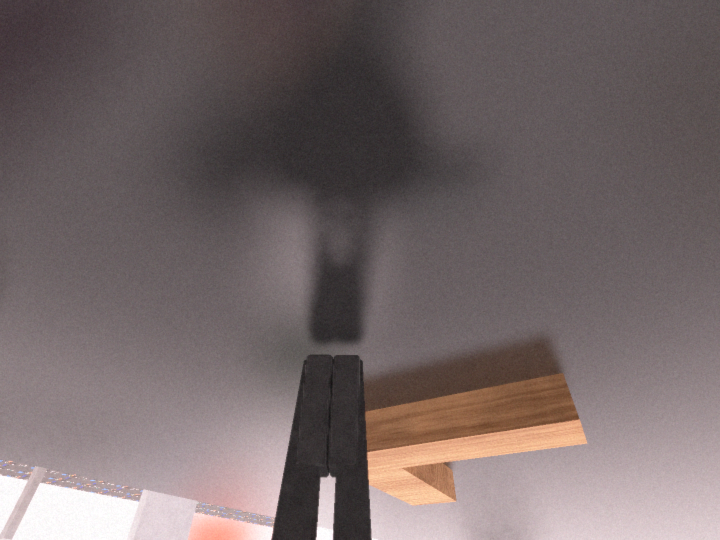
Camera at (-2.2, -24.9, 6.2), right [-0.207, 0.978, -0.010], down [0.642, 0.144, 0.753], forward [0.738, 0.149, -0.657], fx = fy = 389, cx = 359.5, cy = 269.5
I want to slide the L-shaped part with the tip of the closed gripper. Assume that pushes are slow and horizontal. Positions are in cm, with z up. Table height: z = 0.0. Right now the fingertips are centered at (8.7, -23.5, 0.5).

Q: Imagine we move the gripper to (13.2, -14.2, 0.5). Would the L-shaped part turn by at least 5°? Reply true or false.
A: true
